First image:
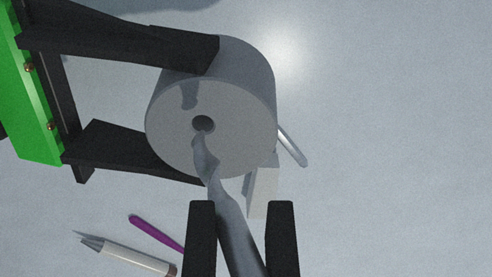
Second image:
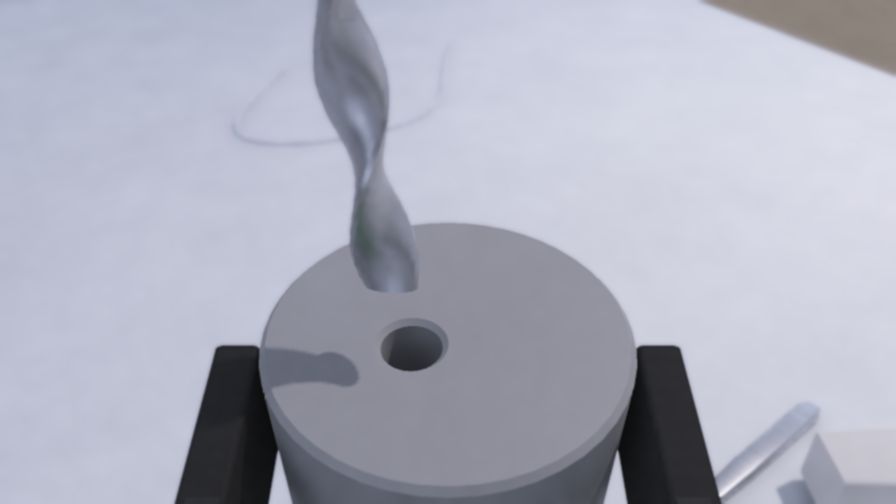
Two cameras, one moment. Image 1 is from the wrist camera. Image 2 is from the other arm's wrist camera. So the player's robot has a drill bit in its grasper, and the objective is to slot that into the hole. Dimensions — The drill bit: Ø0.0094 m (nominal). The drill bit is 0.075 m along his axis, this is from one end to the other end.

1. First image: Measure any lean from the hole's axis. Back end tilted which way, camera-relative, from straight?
Toward the camera.
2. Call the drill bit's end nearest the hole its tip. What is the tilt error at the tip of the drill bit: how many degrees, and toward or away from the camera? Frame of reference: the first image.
12° away from the camera
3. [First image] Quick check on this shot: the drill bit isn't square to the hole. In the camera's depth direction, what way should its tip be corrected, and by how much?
Toward the camera, 12°
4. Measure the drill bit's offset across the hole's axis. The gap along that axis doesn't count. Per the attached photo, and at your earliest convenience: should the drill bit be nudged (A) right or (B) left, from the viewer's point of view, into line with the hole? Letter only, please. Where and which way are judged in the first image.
A
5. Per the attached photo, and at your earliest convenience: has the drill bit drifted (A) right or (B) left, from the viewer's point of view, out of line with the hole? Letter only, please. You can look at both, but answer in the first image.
B
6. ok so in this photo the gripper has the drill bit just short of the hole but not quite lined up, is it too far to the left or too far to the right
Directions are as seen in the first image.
too far to the left
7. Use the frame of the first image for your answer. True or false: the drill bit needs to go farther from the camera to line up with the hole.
True
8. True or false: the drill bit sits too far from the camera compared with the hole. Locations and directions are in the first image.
False
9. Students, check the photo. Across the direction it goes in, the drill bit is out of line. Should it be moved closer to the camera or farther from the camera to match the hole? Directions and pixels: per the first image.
Farther
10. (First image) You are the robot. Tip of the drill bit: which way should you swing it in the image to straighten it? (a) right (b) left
a
